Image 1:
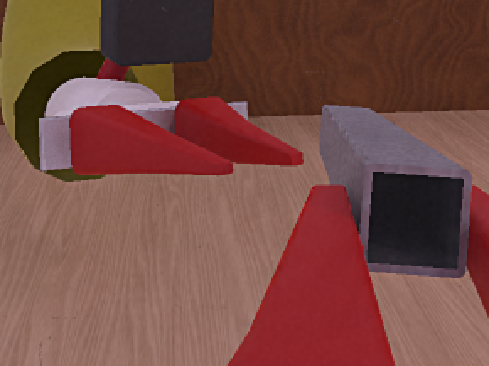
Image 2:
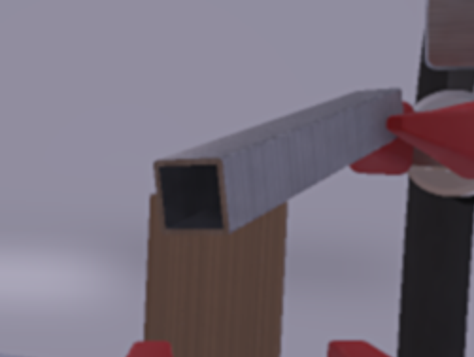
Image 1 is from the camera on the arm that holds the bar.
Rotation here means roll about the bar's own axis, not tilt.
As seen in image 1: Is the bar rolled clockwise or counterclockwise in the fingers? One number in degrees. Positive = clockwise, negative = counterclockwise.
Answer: 4
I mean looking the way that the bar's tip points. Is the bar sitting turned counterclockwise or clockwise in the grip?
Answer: Clockwise
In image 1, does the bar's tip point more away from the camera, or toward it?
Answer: Away
